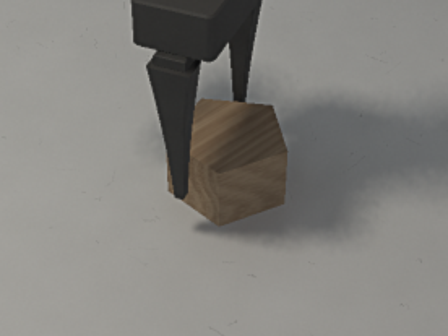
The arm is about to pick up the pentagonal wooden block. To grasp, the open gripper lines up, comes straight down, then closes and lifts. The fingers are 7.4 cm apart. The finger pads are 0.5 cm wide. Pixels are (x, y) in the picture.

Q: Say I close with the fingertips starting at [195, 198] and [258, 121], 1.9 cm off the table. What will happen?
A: It's held firmly, and lifts cleanly.
